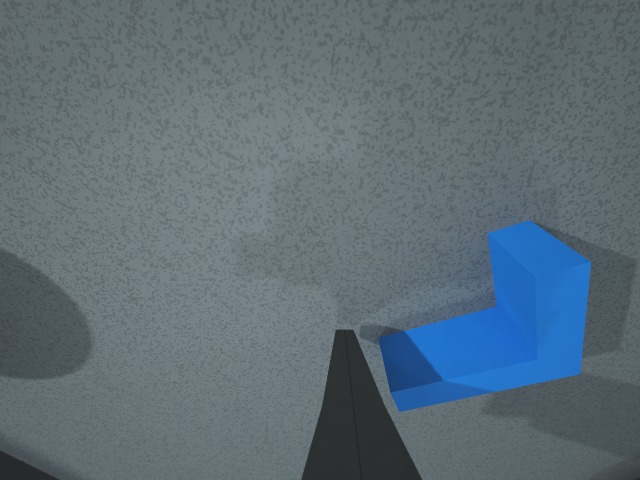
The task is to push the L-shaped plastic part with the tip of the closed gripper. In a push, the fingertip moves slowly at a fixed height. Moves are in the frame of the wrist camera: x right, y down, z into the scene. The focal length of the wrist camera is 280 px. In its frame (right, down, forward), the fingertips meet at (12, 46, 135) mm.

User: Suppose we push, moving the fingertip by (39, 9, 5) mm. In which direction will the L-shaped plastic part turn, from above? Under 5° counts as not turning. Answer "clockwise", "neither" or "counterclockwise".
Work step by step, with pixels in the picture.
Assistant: The push goes from (344, 334) to (421, 348).
In the picture, it goes mostly right.
The center of mass is at (488, 332). Projected to the push's height, it's at (480, 319).
The push's line passes below the center of mass.
Pushing right, below the center of mass, turns it counterclockwise.
Answer: counterclockwise

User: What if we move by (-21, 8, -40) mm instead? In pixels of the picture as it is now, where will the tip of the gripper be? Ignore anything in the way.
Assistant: (291, 398)
